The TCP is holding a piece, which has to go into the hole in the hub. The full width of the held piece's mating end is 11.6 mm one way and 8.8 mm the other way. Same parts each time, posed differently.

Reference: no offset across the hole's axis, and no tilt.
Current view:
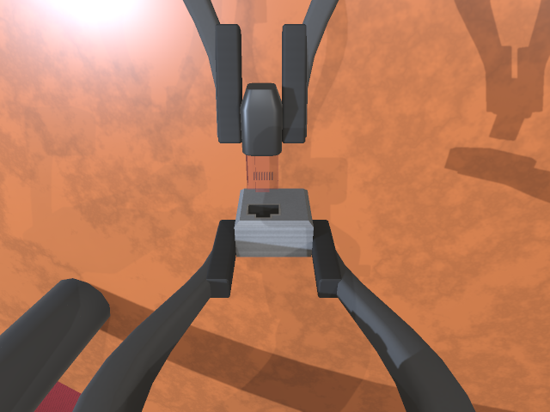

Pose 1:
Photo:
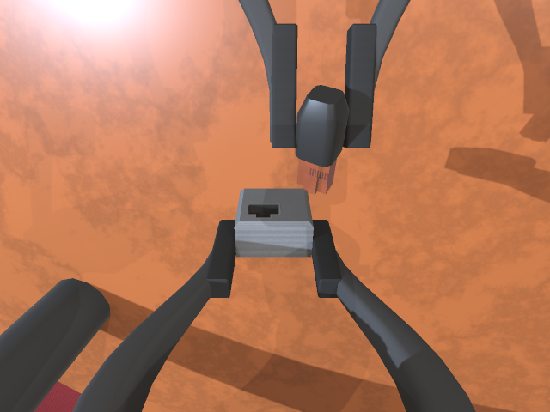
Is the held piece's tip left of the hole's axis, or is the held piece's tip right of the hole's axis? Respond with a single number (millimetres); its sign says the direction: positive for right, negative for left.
19.5

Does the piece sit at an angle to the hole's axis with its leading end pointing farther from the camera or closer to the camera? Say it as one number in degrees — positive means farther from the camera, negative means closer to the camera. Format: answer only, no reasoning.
15

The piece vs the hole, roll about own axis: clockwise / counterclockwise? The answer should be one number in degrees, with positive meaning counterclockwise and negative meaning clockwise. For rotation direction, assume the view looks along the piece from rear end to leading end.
-29

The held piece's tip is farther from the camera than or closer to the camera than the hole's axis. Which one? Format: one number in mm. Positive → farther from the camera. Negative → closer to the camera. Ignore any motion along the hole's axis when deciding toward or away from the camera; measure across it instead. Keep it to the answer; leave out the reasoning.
-0.7
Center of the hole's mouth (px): (263, 209)
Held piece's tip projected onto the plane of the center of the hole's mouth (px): (312, 211)
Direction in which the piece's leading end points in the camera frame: [0.00, 0.69, 0.73]
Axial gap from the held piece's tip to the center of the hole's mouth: 12.3 mm

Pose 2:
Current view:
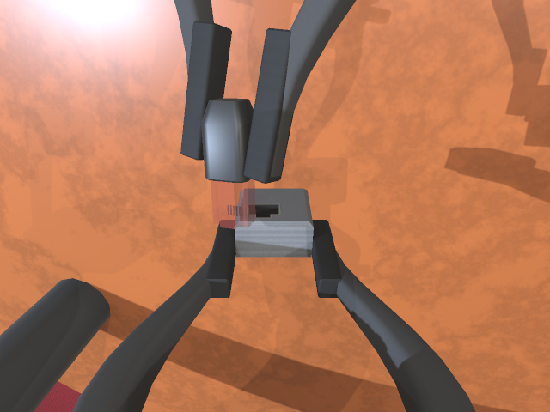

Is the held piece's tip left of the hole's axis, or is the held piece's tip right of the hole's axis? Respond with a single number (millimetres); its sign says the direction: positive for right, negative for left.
-10.2

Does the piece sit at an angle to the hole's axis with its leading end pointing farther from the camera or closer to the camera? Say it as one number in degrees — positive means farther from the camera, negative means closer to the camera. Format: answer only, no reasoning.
-11

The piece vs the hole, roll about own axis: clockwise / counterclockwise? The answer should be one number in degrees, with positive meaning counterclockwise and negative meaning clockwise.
-16

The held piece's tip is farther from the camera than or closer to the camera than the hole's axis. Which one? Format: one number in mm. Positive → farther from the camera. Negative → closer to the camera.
-26.1
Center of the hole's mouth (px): (263, 209)
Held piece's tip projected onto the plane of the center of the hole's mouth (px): (236, 252)
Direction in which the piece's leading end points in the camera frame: [0.00, 0.93, 0.36]
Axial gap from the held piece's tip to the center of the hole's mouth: 12.5 mm

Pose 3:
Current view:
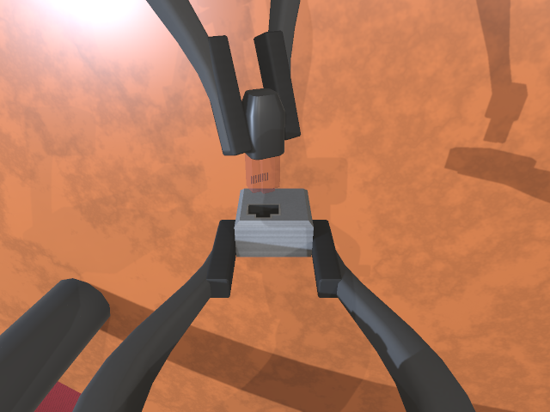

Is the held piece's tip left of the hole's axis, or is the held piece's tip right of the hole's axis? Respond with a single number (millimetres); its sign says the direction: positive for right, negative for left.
0.0

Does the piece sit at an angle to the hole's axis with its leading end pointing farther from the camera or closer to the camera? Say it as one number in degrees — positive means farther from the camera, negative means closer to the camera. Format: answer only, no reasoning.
0

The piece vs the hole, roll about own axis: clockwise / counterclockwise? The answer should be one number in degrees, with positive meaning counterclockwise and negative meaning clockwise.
26

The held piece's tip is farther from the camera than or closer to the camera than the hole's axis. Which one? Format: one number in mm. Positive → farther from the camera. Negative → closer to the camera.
4.6
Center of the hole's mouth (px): (263, 209)
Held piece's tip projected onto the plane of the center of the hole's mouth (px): (263, 203)
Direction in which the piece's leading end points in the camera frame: [0.00, 0.85, 0.53]
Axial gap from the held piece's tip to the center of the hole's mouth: 7.8 mm

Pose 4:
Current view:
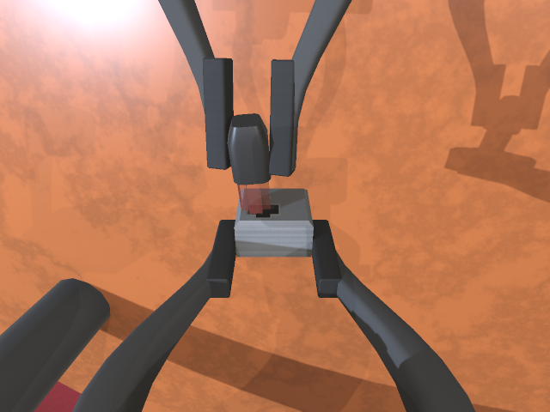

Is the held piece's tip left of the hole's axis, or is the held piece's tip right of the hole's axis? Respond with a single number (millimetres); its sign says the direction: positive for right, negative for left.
-2.9

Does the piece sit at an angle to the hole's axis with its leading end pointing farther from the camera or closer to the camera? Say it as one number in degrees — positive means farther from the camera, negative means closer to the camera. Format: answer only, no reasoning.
8

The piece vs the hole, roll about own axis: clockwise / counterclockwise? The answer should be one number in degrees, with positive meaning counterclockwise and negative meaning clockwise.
3

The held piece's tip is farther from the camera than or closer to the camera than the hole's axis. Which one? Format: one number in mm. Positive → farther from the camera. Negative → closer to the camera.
1.9
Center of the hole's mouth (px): (263, 209)
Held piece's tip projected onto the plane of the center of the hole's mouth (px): (256, 207)
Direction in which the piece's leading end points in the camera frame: [0.06, 0.76, 0.64]
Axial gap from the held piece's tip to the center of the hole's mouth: 1.0 mm
